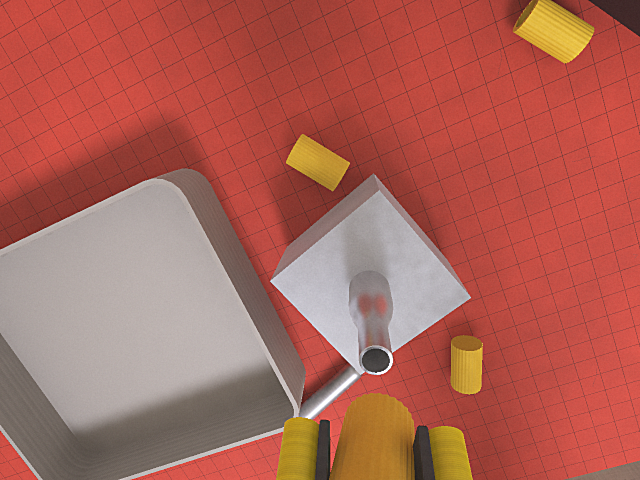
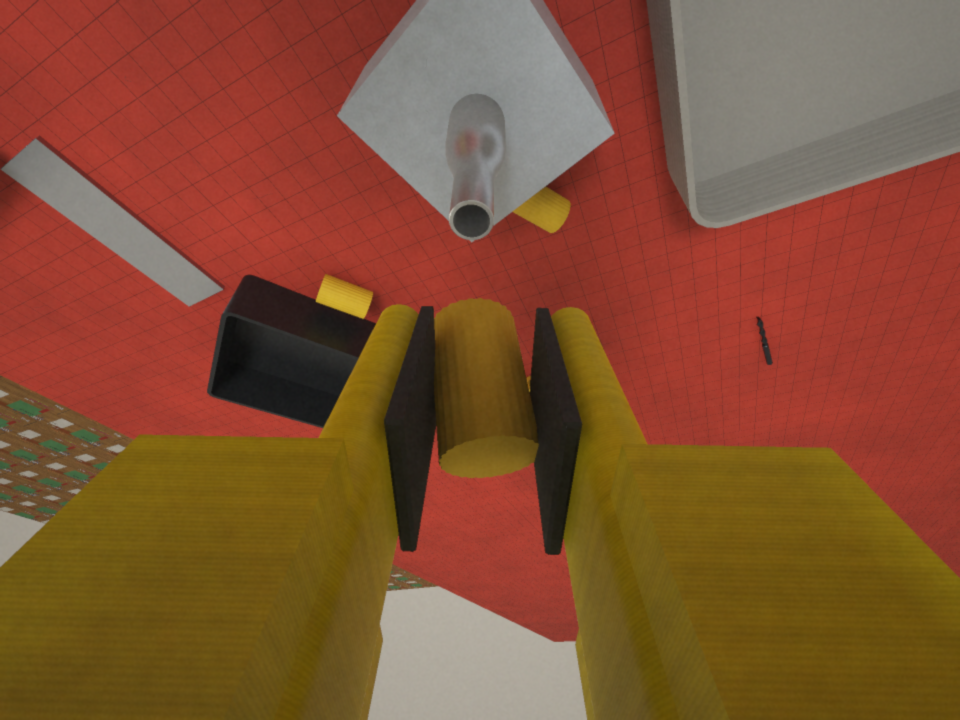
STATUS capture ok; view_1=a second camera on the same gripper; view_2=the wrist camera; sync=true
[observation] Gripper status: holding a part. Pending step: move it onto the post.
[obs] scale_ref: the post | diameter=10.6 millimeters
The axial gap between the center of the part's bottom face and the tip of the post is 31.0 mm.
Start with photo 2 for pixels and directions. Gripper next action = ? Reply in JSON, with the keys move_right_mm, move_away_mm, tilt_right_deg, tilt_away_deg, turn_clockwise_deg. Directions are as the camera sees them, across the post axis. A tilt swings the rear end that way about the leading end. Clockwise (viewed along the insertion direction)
{"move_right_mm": -1.3, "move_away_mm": -3.4, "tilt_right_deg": -8, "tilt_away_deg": -4, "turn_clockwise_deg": 0}
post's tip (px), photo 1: [375, 360]
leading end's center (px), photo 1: [378, 423]
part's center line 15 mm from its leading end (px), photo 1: [373, 471]
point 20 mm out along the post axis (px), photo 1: [379, 404]
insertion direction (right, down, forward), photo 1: [0.08, -0.30, 0.95]
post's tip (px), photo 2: [471, 221]
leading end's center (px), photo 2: [472, 327]
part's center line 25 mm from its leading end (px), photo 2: [488, 447]
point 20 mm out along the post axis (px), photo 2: [468, 276]
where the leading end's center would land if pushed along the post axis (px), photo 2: [476, 234]
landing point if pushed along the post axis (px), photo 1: [372, 350]
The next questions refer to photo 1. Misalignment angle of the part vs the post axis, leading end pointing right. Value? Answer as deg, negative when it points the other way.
7
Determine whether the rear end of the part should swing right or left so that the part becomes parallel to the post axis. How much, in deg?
right, 7°
